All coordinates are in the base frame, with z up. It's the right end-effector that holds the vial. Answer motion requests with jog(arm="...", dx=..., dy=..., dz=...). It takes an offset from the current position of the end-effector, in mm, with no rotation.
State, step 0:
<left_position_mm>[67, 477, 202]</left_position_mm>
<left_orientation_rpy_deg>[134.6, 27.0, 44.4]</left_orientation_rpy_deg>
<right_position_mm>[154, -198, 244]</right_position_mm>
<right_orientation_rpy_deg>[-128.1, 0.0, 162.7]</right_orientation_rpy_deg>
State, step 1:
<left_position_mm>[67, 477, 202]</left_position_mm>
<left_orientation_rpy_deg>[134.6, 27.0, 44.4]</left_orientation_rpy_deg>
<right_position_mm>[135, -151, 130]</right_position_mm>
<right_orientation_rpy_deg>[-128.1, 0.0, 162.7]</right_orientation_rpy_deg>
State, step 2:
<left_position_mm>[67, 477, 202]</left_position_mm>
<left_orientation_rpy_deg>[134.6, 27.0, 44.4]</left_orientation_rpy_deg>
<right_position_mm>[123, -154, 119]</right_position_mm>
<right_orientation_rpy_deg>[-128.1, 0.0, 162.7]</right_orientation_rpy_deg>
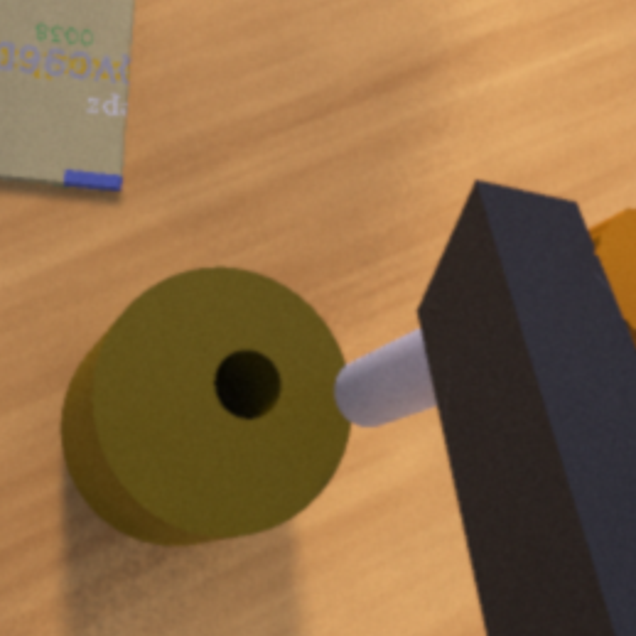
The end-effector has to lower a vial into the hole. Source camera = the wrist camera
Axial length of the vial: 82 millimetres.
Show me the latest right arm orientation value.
[-128.1, 0.0, 162.7]
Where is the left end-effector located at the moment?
[67, 477, 202]
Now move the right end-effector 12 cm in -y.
jog(arm="right", dx=0, dy=-120, dz=0)
